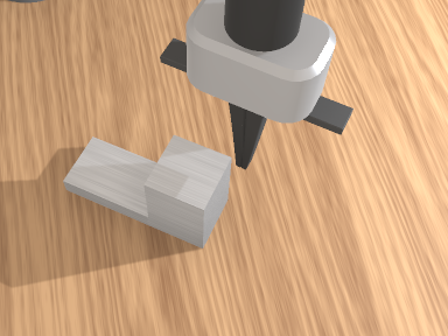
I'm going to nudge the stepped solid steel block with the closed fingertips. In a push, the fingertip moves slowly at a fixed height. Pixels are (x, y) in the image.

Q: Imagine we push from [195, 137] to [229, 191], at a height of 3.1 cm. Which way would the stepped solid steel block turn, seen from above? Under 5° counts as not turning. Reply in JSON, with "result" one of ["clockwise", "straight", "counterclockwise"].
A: {"result": "clockwise"}
